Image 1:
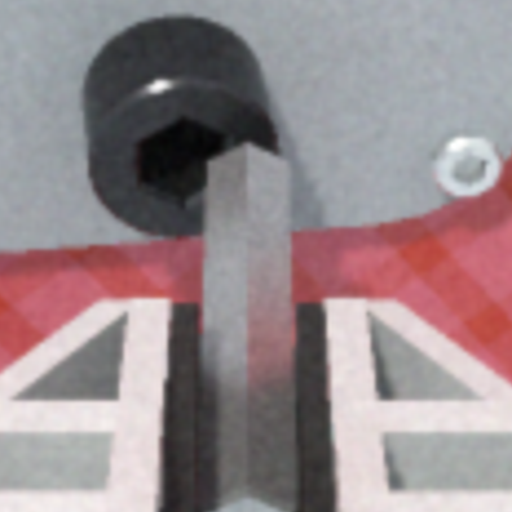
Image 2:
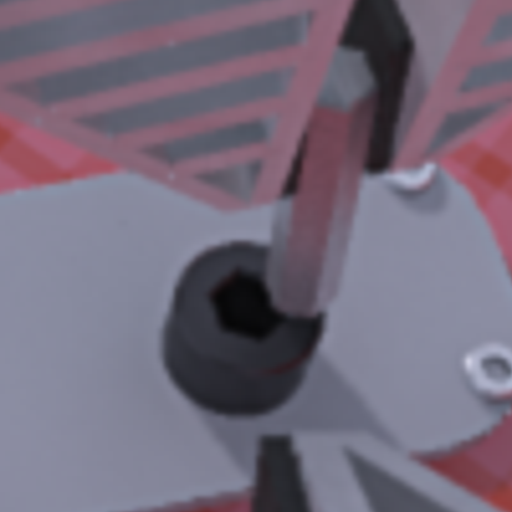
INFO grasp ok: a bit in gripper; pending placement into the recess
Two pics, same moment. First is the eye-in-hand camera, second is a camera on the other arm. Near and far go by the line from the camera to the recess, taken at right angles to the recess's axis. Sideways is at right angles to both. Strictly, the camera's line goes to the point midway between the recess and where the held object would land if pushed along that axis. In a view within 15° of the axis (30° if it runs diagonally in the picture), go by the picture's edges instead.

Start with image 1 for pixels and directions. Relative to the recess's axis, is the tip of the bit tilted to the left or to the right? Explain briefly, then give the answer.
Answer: Tip at (247, 178)
20 mm back along its center line: (247, 380)
If it were straight, that would be at (289, 380)
The difference has a component of 40.8 px to the left
At about 17.46 px/mm, that's 40.8 / 17.46 = 2.3 mm
Its back end leans asin(2.3 / 20) = 7° that way, so its tip points to the right
=> Right
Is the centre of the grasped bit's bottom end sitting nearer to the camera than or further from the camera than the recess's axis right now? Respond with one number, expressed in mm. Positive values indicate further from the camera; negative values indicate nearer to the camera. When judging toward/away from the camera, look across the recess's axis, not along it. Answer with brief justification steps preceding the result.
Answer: Image 1: tip at (247, 178), recess at (184, 163)
Image 2: tip at (301, 288), recess at (250, 304)
Let g be the gap along the axis, d the offset away from image 1's camera, and s the offset to the right in image 1
s ≈ 3.9 mm
In image 1 it looks 1.6 mm out along the axis: 0.58 g + 0.82 d - 0.02 s = 1.6
In image 2 it looks 2.7 mm out along the axis: 0.51 g - 0.62 d + 0.59 s = 2.7
Solving: g = 1.8 mm, d = 0.8 mm
=> 0.8
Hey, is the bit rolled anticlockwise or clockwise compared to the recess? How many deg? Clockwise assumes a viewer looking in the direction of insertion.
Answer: 0°
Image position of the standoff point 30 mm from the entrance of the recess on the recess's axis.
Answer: (236, 484)
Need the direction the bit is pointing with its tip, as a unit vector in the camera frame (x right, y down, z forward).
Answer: [0.00, -0.51, 0.86]
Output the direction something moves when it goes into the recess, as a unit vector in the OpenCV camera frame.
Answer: [-0.12, -0.52, 0.85]
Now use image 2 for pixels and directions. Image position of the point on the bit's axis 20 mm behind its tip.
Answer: (322, 164)
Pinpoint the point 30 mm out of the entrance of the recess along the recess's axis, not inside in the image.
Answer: (324, 104)
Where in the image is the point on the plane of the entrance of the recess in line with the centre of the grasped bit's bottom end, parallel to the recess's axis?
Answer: (296, 299)
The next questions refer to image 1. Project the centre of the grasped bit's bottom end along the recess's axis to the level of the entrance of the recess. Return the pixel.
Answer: (244, 162)
